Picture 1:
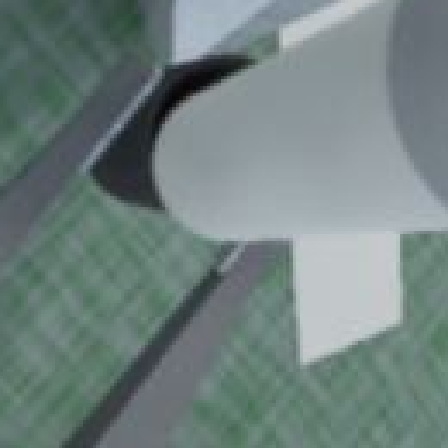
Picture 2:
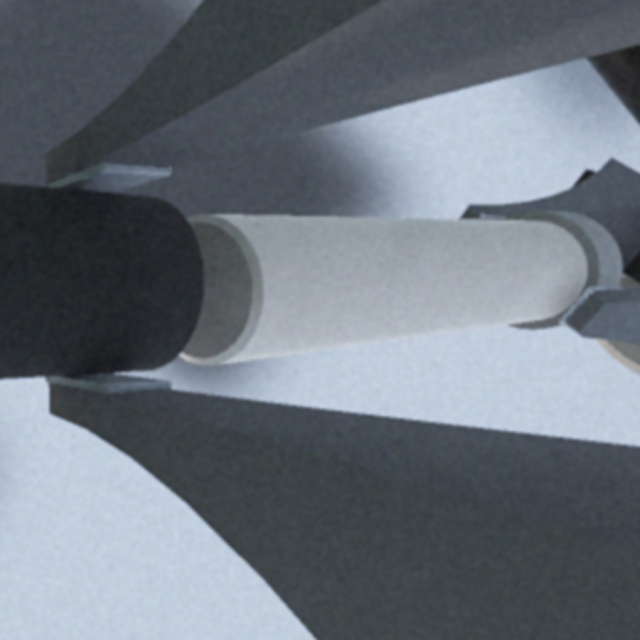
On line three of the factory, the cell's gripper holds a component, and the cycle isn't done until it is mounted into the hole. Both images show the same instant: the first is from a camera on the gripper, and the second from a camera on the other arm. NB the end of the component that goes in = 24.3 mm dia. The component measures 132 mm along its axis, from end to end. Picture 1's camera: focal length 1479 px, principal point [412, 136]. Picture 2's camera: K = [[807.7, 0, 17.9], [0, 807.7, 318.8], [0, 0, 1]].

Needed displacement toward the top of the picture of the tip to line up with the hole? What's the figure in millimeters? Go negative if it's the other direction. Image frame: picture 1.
4.1

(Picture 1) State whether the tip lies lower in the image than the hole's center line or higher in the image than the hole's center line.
lower

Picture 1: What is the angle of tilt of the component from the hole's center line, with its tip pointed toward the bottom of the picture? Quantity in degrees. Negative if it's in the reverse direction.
4.3
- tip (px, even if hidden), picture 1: [229, 164]
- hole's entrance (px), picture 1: [227, 139]
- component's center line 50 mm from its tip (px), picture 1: [318, 140]
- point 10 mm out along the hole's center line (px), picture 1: [242, 138]
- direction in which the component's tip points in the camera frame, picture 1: [-0.34, 0.08, 0.94]
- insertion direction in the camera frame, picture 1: [-0.35, 0.01, 0.94]
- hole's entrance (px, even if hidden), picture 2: [141, 284]
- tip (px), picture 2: [197, 290]
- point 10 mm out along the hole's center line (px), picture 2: [187, 284]
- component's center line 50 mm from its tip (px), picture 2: [372, 280]
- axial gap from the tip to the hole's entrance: 8.0 mm
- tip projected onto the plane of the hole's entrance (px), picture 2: [159, 290]
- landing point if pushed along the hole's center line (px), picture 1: [217, 164]
